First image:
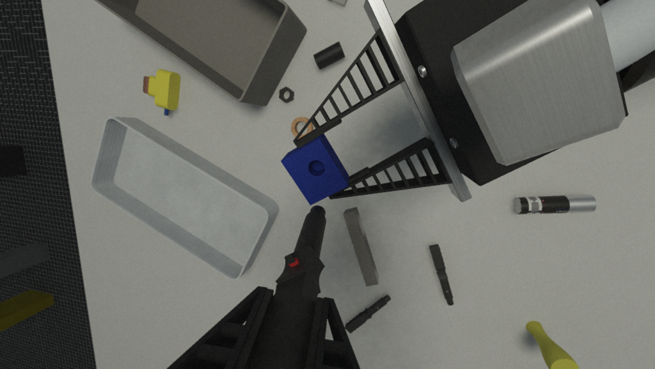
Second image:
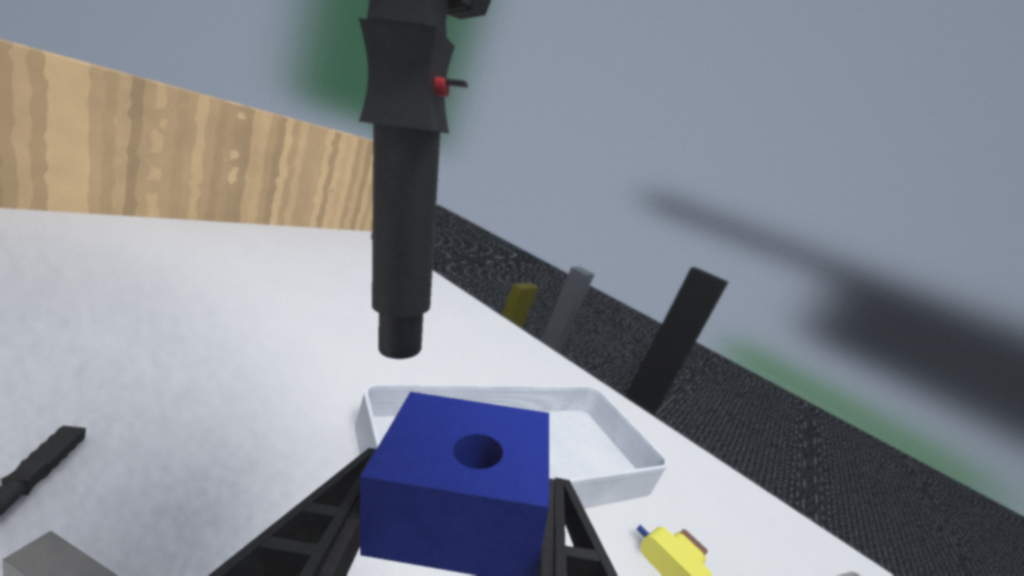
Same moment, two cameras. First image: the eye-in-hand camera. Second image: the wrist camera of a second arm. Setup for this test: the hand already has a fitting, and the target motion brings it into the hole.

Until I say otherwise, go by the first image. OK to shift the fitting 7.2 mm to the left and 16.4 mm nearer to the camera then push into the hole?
Yes. It's already straight, so go ahead.
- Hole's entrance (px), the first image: [316, 168]
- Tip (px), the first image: [317, 212]
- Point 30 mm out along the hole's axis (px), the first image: [306, 192]
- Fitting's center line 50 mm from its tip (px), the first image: [297, 289]
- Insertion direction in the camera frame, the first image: [0.09, -0.38, 0.92]
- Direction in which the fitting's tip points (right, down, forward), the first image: [0.09, -0.38, 0.92]
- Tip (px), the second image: [400, 349]
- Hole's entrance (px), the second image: [478, 450]
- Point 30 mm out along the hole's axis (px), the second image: [496, 279]
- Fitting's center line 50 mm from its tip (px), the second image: [410, 23]
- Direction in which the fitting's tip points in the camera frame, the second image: [-0.12, 0.94, 0.32]
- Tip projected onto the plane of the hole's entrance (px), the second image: [398, 409]
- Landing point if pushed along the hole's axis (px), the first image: [320, 200]
